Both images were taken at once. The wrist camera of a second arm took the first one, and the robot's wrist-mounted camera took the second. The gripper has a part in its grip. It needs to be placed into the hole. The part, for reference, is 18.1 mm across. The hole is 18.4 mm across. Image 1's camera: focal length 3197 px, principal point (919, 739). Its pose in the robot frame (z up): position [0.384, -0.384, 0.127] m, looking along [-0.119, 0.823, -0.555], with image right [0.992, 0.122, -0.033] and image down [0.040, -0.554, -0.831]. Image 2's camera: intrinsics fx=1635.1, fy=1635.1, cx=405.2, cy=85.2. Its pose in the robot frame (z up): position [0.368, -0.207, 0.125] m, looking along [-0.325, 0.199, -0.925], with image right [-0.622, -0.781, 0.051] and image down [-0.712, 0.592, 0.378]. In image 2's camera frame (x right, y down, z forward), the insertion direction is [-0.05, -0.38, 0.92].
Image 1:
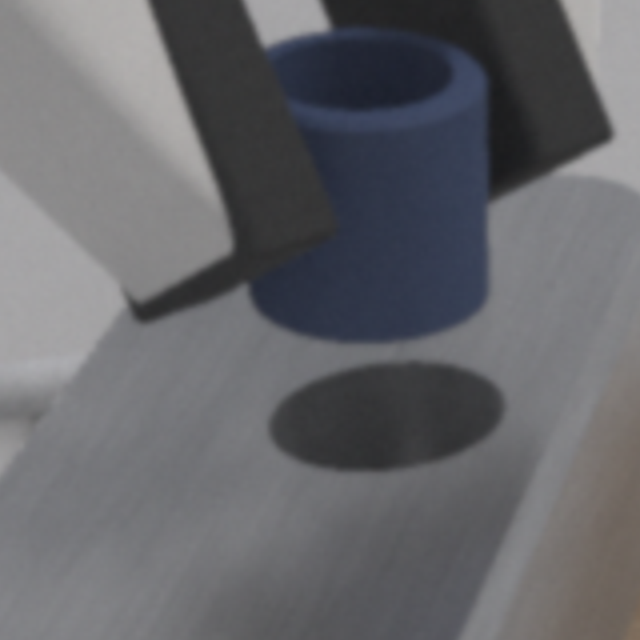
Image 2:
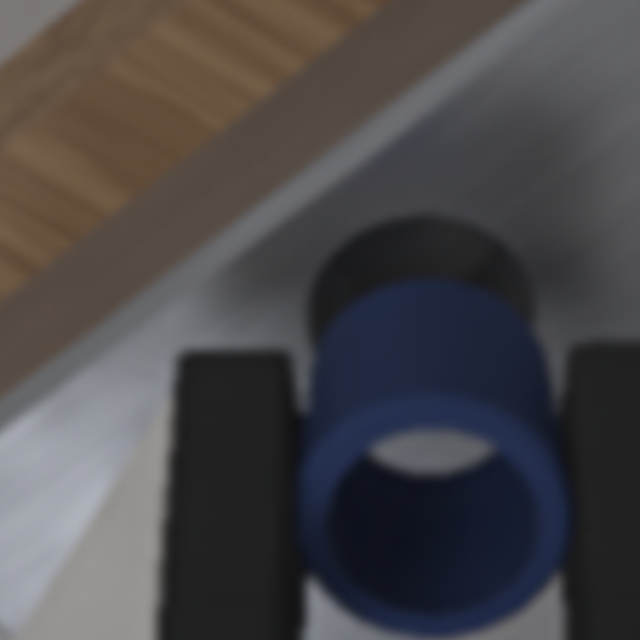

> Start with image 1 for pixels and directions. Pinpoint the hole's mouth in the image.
(387, 414)
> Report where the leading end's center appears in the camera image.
(370, 289)
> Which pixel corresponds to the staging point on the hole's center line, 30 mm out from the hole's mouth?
(335, 48)
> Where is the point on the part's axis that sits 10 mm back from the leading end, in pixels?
(364, 167)
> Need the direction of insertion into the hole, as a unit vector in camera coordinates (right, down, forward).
[0.03, 0.83, 0.55]
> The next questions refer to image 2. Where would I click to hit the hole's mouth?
(421, 317)
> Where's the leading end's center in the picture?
(430, 391)
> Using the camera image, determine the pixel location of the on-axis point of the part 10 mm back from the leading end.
(431, 463)
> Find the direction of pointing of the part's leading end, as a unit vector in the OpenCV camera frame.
[0.00, -0.31, 0.95]
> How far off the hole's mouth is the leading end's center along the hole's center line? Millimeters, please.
11 mm
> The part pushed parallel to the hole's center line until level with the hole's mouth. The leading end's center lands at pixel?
(421, 317)
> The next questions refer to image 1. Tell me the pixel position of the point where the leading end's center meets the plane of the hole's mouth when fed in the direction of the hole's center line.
(387, 415)
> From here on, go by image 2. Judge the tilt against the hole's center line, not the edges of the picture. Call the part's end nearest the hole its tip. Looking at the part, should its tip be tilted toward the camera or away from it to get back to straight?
toward
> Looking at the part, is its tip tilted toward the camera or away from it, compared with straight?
away
